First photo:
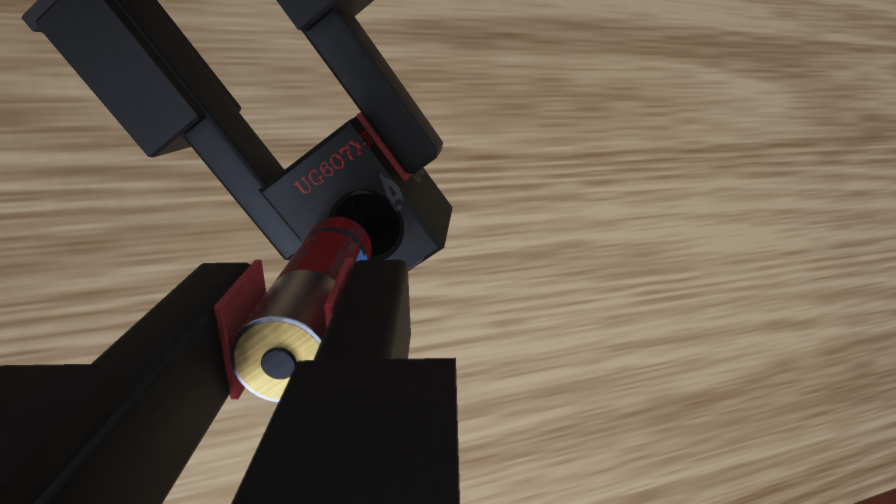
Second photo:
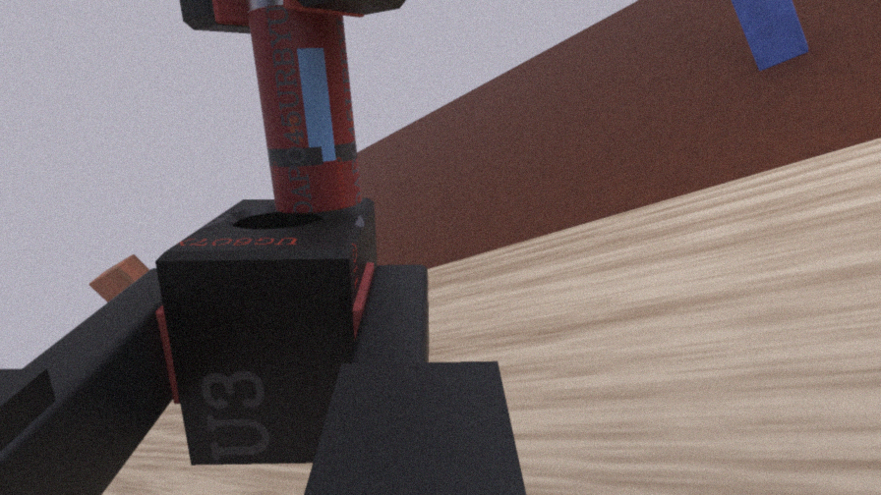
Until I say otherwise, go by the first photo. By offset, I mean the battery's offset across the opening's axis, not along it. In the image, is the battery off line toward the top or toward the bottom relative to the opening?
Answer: Toward the bottom
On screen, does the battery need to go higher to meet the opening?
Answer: Yes
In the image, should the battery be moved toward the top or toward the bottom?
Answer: Top
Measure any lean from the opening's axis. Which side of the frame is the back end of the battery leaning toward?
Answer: Right
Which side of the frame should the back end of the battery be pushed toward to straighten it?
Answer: Left
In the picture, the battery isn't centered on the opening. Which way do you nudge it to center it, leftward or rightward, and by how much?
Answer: Rightward, 8.5 mm
